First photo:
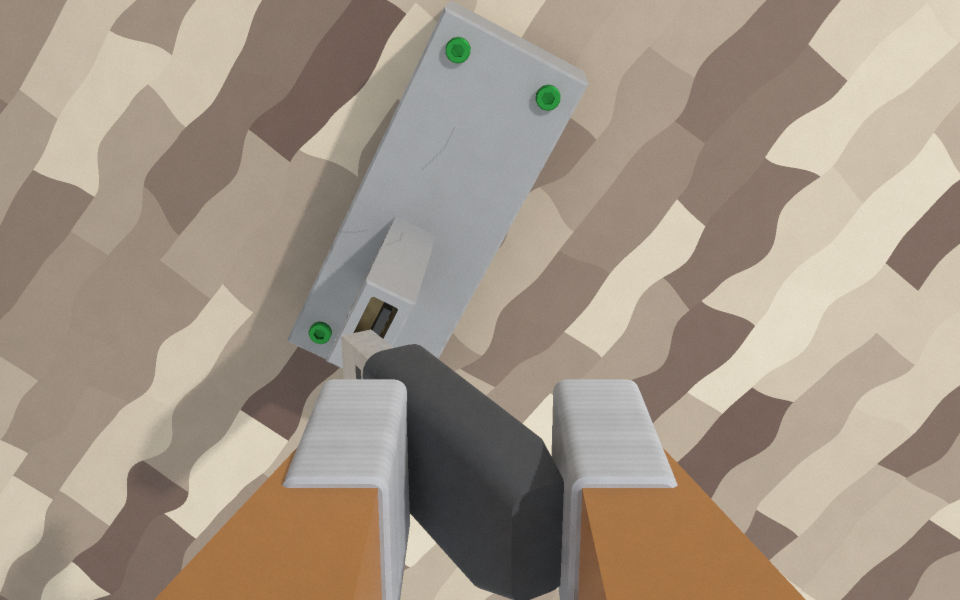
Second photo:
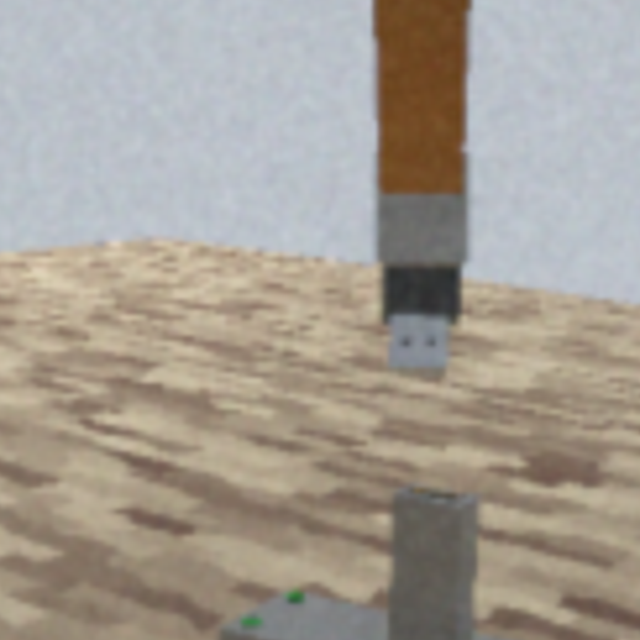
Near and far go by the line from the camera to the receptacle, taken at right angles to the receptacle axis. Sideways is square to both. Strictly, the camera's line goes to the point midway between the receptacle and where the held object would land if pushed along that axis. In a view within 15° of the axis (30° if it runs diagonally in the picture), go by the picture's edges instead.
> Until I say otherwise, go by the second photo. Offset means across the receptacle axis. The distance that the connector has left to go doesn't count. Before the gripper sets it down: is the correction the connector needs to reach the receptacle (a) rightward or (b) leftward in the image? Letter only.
a
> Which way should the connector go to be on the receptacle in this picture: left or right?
right
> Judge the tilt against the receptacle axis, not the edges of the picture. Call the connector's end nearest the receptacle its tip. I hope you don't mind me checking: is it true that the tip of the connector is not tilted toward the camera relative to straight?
No
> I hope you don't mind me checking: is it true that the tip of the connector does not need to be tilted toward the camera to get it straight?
Yes
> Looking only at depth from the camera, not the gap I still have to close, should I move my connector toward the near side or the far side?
Toward the near side.
